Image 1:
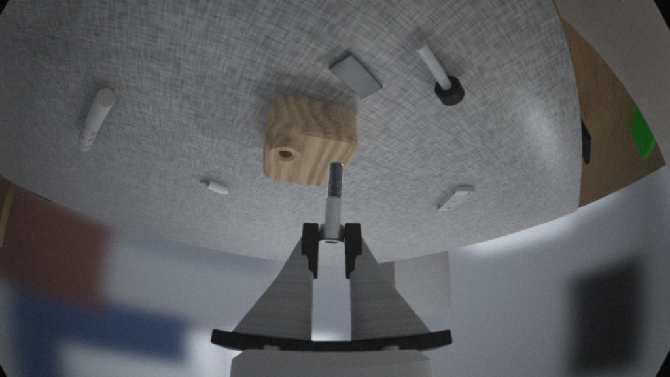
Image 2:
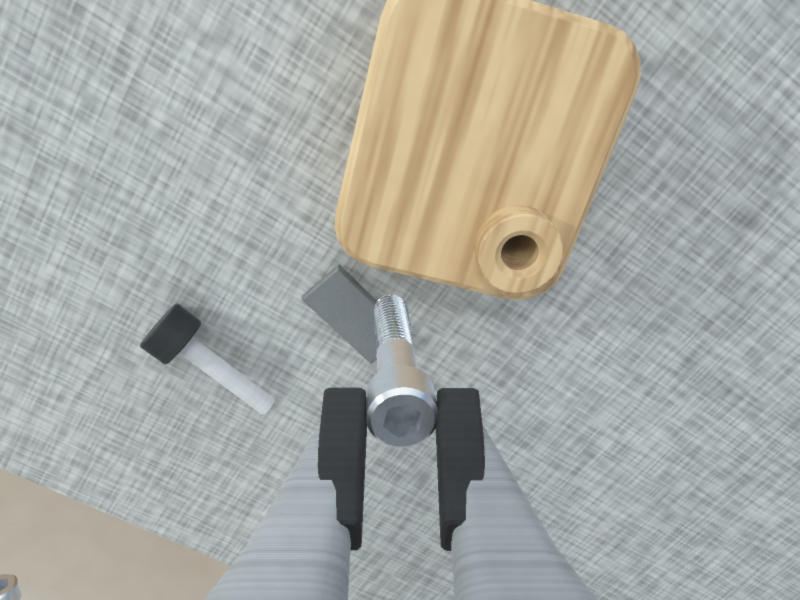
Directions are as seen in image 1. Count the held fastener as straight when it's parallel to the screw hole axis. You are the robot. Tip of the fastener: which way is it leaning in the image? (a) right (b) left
a
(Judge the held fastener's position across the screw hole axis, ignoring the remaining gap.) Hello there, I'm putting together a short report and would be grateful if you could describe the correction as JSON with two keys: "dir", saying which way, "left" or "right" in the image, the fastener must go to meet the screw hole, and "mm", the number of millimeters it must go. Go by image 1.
{"dir": "left", "mm": 30.2}
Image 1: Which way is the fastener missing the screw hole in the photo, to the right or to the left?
It's missing it to the right.
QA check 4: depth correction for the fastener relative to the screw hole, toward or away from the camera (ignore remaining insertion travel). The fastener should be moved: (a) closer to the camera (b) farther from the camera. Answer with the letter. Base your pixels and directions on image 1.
b
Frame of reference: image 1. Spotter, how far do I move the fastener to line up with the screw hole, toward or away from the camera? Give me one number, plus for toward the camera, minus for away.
-12.7 mm
